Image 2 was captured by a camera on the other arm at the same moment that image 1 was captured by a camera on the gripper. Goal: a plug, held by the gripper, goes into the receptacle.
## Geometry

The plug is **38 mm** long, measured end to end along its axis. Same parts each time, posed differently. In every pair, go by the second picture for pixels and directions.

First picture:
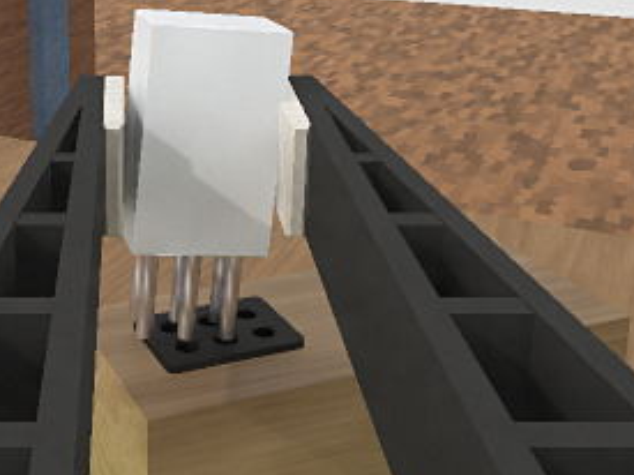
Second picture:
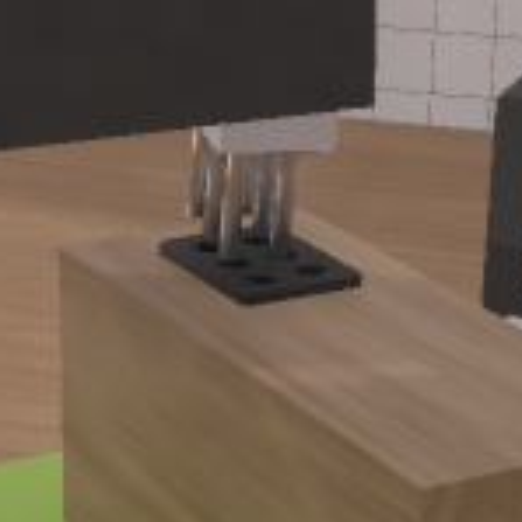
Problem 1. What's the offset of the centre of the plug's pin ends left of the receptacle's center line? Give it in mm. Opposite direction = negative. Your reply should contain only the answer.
2.1

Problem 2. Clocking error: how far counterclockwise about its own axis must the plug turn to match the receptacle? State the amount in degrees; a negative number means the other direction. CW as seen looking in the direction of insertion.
10

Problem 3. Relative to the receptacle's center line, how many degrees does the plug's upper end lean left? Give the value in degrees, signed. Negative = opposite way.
-5
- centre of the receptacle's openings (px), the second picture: (258, 257)
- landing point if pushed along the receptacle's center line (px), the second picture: (236, 243)
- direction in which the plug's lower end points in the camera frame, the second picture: [-0.07, 0.80, 0.60]

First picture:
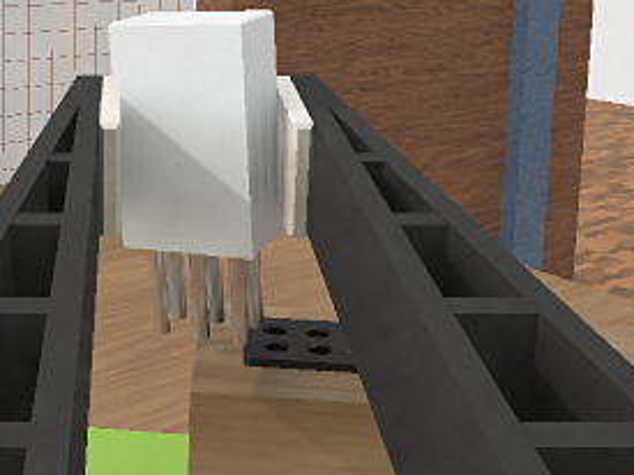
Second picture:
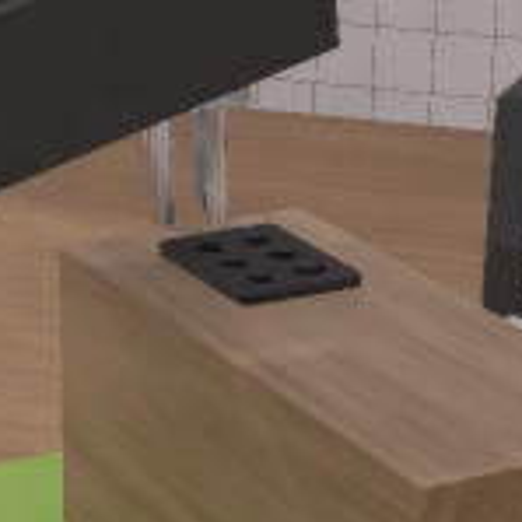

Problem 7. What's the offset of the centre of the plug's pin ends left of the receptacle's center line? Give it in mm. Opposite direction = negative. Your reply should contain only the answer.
7.3

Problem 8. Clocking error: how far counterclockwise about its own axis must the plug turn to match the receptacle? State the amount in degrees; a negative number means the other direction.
19

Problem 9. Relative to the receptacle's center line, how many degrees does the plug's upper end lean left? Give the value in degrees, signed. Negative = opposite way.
2
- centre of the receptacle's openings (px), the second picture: (258, 257)
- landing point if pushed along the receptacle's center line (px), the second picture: (183, 221)
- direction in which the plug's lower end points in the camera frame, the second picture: [0.05, 0.89, 0.46]

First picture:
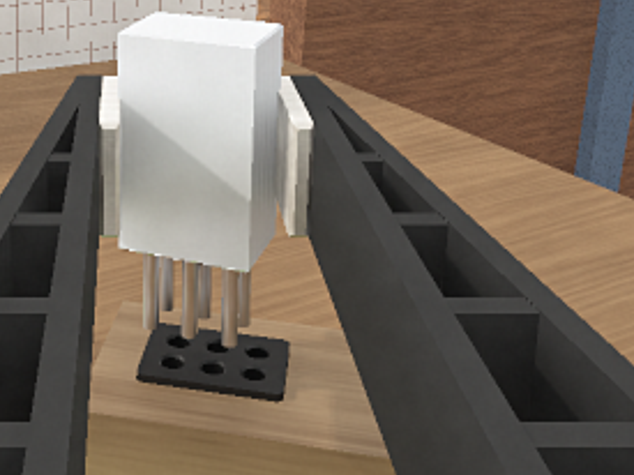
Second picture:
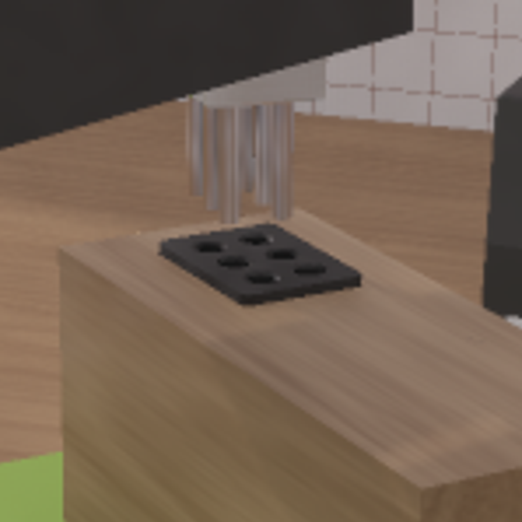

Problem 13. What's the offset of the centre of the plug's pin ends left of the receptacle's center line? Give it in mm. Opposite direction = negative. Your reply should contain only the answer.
1.9

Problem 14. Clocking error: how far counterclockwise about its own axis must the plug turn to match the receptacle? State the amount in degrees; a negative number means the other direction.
11

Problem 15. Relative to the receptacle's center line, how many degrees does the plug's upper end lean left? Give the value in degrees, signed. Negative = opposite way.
1
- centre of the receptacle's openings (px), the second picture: (258, 257)
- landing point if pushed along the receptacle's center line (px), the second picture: (238, 251)
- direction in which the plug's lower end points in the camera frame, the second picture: [0.02, 0.87, 0.50]

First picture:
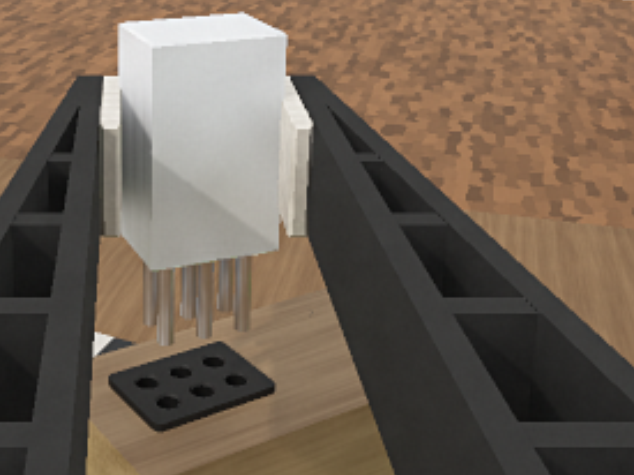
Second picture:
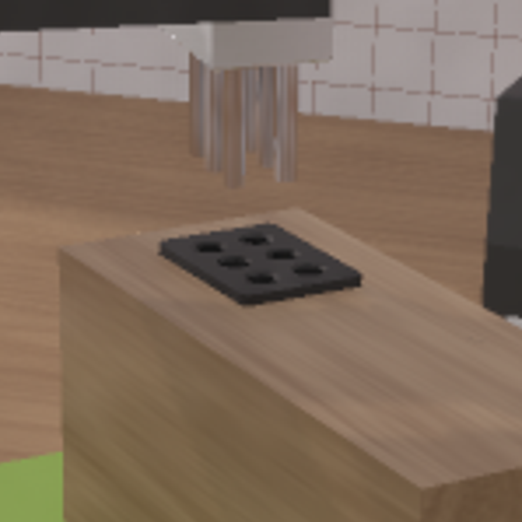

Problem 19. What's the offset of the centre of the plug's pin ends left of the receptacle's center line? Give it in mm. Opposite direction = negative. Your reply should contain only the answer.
1.7

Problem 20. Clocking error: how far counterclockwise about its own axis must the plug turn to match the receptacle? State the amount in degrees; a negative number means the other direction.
10

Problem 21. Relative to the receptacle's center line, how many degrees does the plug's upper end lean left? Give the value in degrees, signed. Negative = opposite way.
0
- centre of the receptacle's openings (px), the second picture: (258, 257)
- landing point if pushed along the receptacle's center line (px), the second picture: (240, 258)
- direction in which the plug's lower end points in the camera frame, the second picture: [0.01, 0.85, 0.53]
